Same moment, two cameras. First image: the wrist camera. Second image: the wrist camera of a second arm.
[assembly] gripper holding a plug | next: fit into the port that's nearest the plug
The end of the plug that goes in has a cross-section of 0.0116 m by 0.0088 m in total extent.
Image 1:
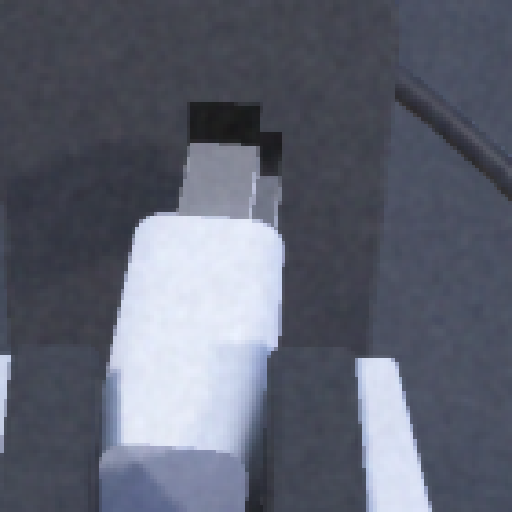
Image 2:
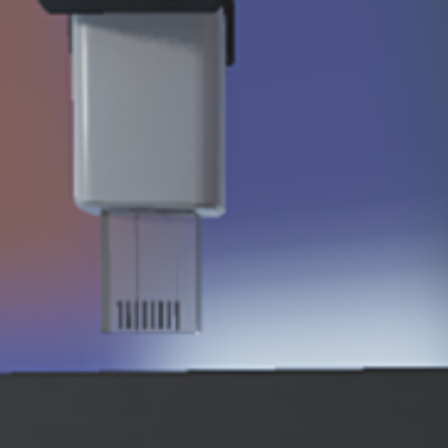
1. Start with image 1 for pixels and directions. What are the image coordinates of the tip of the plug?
[223, 191]

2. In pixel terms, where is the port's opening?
[223, 155]

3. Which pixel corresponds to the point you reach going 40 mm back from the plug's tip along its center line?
[178, 474]

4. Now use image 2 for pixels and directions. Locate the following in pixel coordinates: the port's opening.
[154, 384]

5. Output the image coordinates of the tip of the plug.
[152, 333]

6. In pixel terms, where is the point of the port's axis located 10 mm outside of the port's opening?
[152, 305]

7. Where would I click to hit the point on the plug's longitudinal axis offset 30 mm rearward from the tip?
[150, 87]

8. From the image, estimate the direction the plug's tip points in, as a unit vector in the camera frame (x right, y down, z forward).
[-0.01, 0.99, 0.12]

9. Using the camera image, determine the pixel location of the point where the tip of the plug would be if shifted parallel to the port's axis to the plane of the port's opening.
[153, 384]

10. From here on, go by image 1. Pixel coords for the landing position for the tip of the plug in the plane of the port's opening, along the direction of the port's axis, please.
[223, 154]

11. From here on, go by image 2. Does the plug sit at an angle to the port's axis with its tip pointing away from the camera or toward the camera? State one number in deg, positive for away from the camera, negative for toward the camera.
6

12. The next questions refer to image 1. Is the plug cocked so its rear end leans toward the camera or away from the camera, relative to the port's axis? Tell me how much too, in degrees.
Away, 1 degree
